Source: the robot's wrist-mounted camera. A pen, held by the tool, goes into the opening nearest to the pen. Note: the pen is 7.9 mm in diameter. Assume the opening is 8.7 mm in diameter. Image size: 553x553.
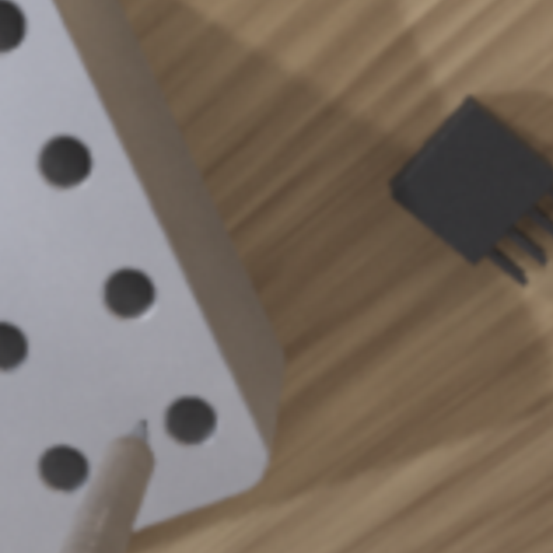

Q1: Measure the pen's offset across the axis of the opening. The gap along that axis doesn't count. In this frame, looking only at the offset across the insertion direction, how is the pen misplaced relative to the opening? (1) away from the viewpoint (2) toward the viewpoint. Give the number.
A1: 2

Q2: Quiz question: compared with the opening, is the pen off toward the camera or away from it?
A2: Toward it

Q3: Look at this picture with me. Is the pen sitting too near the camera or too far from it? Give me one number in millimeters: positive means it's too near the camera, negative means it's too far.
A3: +3.8 mm

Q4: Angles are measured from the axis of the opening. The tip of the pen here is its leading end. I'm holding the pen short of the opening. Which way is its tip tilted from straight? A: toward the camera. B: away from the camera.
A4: B

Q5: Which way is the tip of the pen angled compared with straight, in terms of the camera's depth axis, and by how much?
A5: Away from the camera, 3°

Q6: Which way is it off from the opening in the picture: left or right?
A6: Left

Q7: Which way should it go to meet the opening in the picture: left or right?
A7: Right

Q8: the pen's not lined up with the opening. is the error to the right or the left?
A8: to the left
